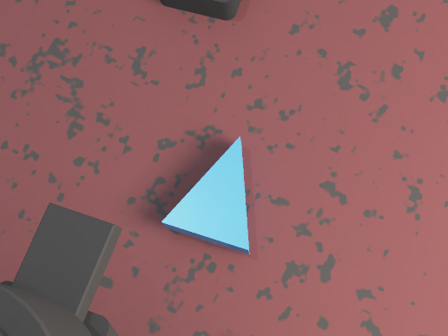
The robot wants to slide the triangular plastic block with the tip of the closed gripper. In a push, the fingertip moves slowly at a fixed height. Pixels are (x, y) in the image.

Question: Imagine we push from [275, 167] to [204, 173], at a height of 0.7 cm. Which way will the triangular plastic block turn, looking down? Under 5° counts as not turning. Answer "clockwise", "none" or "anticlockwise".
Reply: anticlockwise
